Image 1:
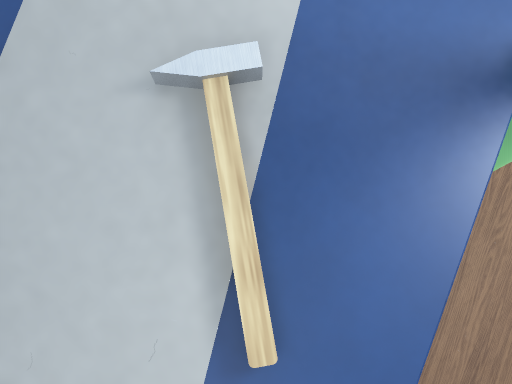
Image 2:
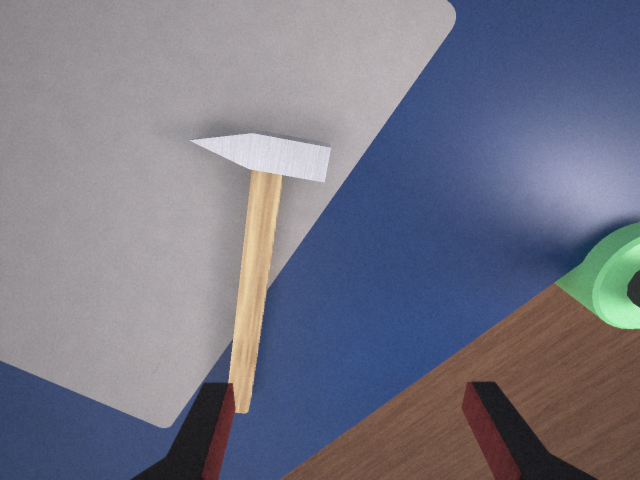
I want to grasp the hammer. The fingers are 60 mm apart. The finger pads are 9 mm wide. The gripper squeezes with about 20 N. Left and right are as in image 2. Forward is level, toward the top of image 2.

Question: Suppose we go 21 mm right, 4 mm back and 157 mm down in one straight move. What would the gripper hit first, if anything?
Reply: Nothing
